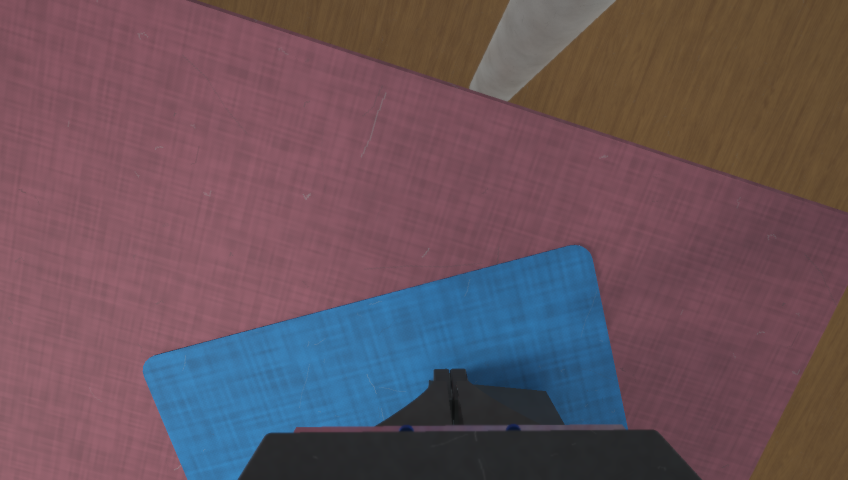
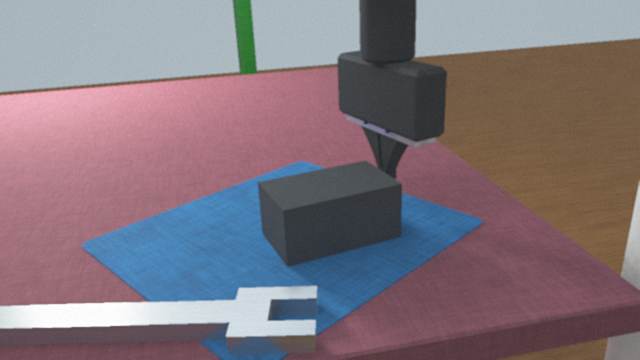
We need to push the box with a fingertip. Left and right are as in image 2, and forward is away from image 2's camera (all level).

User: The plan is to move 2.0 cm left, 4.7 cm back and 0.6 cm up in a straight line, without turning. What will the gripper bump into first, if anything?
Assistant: The box
